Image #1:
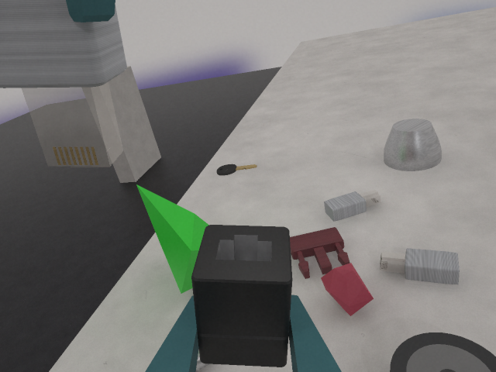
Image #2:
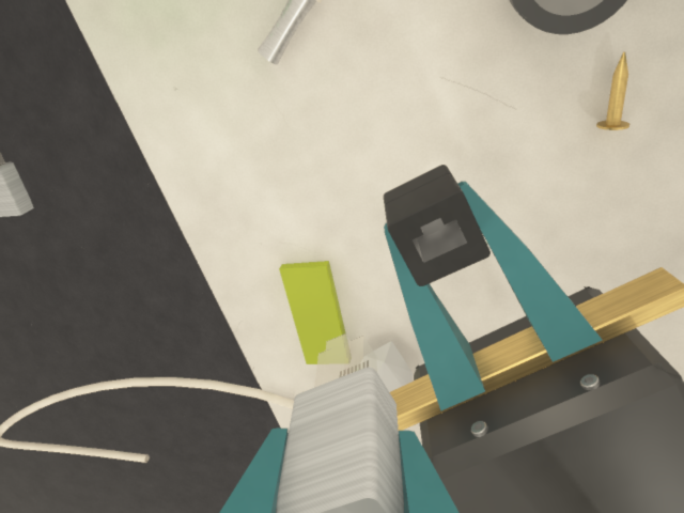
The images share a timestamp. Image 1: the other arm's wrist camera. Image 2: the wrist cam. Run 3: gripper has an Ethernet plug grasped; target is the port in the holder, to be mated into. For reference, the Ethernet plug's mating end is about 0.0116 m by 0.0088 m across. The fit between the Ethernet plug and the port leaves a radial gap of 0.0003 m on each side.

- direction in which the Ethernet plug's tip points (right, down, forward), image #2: [0.03, -0.45, 0.89]
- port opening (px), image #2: [439, 241]
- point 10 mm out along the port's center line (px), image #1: [244, 212]
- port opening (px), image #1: [244, 250]
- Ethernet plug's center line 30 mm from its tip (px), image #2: [342, 459]
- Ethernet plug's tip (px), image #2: [347, 354]

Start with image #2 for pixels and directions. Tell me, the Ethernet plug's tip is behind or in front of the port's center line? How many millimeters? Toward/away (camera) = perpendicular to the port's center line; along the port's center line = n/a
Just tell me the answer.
behind, 14 mm

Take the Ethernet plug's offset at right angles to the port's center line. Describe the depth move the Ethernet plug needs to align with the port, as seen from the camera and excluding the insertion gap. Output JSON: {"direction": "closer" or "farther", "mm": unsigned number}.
{"direction": "closer", "mm": 14}
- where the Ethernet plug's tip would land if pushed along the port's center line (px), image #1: [110, 260]
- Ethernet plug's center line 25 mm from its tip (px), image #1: [46, 12]
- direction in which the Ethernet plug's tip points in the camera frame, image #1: [0.03, 0.87, 0.50]
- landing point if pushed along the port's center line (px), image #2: [349, 302]
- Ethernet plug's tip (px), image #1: [87, 159]

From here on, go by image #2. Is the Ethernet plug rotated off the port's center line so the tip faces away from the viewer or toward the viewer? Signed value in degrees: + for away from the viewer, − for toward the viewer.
-1.9

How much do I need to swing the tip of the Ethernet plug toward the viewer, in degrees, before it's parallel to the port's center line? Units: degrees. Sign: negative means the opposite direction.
-1.9
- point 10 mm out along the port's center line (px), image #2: [445, 257]

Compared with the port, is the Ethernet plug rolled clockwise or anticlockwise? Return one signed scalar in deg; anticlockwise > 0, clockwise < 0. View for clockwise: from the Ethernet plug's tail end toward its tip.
-0.6
